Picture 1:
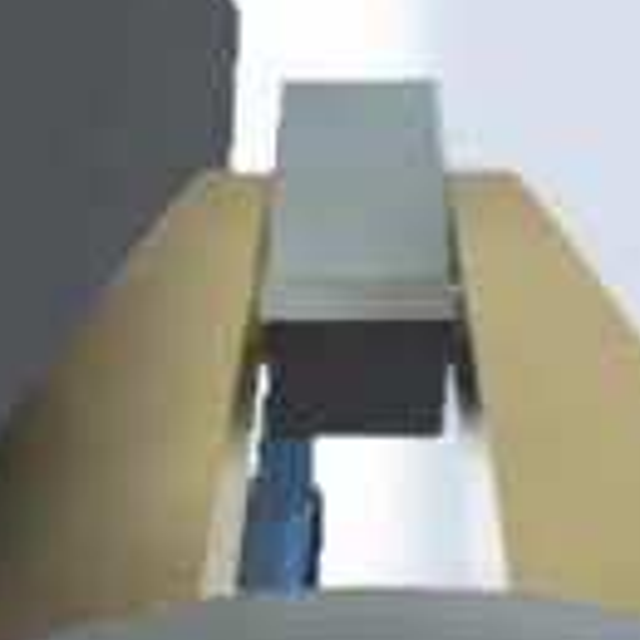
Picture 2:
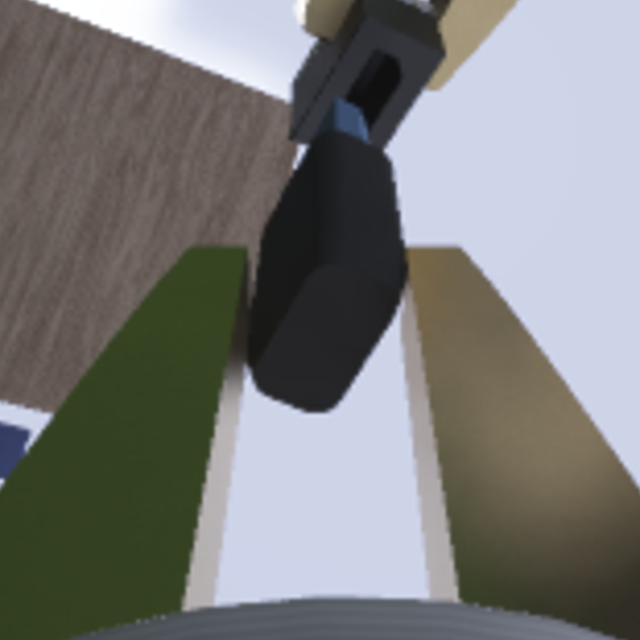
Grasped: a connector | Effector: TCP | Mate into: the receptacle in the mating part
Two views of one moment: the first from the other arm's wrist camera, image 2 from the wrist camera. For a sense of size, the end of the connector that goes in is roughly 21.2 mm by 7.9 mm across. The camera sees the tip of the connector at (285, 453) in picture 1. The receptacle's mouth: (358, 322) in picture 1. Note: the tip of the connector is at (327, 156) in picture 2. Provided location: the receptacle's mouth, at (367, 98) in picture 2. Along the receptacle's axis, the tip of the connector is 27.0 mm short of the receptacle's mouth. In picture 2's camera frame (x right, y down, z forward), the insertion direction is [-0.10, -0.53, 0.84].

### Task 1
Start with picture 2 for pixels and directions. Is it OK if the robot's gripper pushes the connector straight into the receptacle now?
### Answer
Not yet. Swing the connector's back end 10° away from the camera, pivoting on its leading end. Shift the connector 8.3 mm right and 4.6 mm away from the camera. Then slide it straight in.
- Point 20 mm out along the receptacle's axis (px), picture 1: (357, 424)
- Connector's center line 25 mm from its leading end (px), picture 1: (271, 575)
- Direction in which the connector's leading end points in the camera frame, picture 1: [0.15, -0.87, -0.47]
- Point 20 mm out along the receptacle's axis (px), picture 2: (373, 152)
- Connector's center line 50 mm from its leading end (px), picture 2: (325, 315)
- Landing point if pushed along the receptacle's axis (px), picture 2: (324, 81)
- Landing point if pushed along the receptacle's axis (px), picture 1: (278, 319)

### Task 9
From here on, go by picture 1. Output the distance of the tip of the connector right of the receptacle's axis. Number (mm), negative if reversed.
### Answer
-9.4

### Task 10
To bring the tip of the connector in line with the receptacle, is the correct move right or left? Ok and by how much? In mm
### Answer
Right, 9.4 mm
